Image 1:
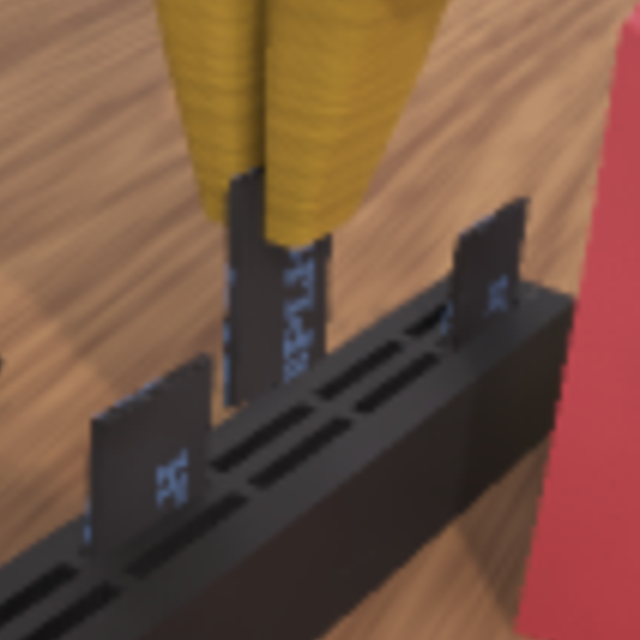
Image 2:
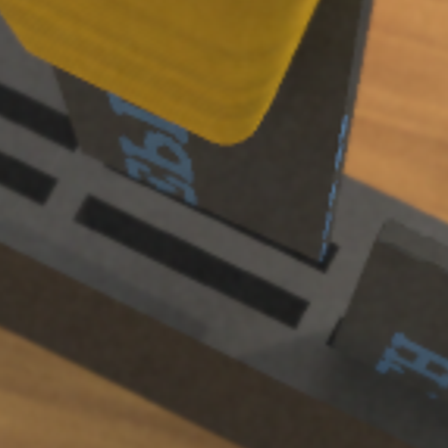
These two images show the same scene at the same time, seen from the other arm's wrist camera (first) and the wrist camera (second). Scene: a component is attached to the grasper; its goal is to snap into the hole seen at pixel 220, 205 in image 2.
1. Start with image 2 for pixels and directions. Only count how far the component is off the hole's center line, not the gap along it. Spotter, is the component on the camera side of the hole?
Yes

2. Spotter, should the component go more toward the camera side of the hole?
No

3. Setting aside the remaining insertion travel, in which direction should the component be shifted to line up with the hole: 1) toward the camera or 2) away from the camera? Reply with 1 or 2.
2

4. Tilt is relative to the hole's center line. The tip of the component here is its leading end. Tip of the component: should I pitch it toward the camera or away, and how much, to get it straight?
Toward, 3.3°

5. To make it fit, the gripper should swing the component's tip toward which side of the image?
Left

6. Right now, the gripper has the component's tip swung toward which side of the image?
Right

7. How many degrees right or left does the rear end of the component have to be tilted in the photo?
4.4° right.

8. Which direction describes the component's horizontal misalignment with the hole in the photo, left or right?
Left

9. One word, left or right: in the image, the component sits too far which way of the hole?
left
